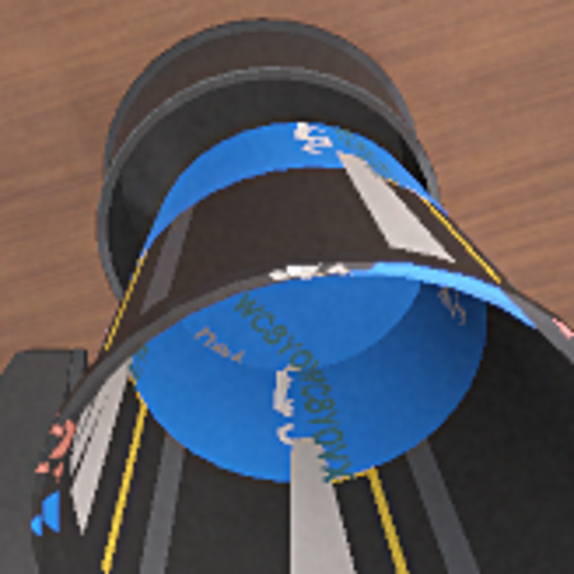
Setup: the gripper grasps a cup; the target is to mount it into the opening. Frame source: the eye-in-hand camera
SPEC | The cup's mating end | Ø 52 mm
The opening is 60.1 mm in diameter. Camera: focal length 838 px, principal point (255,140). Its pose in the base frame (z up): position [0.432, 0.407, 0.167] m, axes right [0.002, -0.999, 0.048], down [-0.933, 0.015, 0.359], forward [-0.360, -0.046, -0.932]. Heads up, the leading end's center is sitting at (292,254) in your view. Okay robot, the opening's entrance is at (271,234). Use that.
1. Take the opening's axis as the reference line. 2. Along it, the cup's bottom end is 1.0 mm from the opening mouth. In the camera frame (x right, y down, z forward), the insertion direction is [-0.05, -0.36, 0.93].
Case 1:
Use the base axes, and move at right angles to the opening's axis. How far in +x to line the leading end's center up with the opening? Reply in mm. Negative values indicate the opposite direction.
4
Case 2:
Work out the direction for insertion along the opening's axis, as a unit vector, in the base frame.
[0.00, 0.00, -1.00]
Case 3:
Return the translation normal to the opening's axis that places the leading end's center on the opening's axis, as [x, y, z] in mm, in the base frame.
[3.8, 4.0, 0.0]
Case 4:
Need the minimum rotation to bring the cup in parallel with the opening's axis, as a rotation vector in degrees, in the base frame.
[0, 0, 0]
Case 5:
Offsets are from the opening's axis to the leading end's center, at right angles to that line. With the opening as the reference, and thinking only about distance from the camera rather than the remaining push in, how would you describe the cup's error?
Further from the camera than the target
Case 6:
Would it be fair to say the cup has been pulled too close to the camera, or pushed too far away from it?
pushed
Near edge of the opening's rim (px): (245,81)
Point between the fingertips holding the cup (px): (314,364)
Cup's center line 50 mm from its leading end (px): (325,442)
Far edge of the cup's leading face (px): (311,369)
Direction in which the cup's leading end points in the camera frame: [-0.04, -0.36, 0.93]
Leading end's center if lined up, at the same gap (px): (271,237)
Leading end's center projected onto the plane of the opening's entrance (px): (292,252)
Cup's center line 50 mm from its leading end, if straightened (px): (327,442)
